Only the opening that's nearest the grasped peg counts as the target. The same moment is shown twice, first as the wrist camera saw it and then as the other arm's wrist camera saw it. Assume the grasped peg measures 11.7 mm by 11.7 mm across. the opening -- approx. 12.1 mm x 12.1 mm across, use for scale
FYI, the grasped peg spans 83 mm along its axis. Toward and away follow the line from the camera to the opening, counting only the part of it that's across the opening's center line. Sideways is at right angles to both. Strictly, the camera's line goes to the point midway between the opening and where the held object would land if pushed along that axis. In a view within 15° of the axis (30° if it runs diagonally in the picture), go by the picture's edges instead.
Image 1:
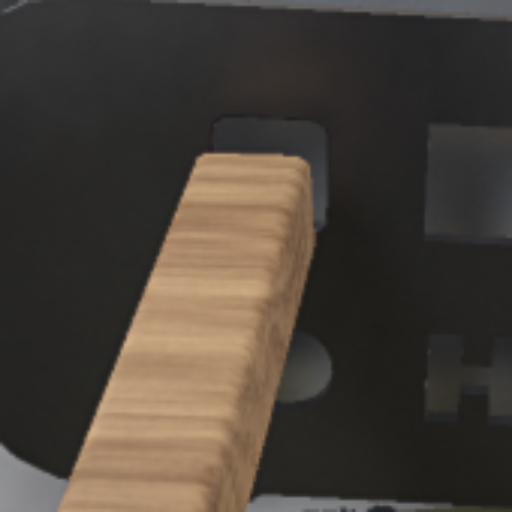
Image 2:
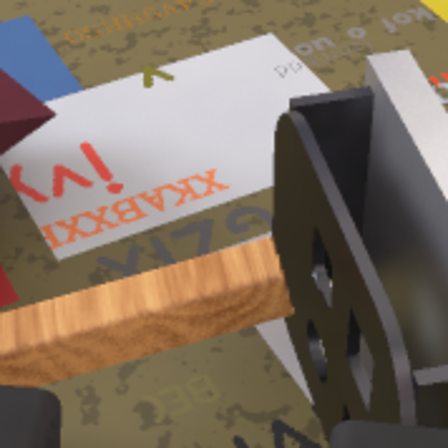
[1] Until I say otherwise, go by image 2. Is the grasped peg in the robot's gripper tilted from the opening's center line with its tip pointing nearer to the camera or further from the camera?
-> nearer
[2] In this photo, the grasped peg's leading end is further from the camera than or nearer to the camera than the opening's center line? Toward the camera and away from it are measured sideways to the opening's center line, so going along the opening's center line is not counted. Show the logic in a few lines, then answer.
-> Image 2: tip at (283, 275), opening at (321, 268)
Image 1: tip at (256, 202), opening at (269, 174)
Let g be the gap along the axis, d the offset away from image 2's camera, and s the offset downward in image 2
s ≈ 0.1 mm
In image 2 it looks 7.3 mm out along the axis: 0.97 g + 0.23 d = 7.3
In image 1 it looks 3.1 mm out along the axis: 0.34 g + 0.85 d + 0.4 s = 3.1
Solving: g = 7.4 mm, d = 0.7 mm
=> further
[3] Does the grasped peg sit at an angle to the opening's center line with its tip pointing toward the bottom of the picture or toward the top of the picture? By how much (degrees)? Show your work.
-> Tip at (283, 275)
50 mm back along its center line: (26, 347)
If it were straight, that would be at (14, 319)
The difference has a component of 30.5 px toward the bottom of the picture
At about 5.42 px/mm, that's 30.5 / 5.42 = 5.6 mm
Its back end leans asin(5.6 / 50) = 6° that way, so its tip points toward the top of the picture
=> 6° up
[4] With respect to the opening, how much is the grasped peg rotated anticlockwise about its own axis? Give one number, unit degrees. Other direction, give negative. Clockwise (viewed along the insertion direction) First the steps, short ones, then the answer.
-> Across its tip, its midline runs from (277, 254) to (288, 295)
Matched to the opening, that would run from (277, 255) to (288, 294)
So it's rolled about 2° anticlockwise
=> 2
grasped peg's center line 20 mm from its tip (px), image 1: (220, 314)
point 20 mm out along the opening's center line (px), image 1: (243, 242)
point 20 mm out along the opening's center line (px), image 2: (216, 285)
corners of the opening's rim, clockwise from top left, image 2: (314, 222), (332, 266), (329, 313), (311, 269)
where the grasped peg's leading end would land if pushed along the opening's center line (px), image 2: (321, 268)
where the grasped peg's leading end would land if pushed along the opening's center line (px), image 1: (265, 179)
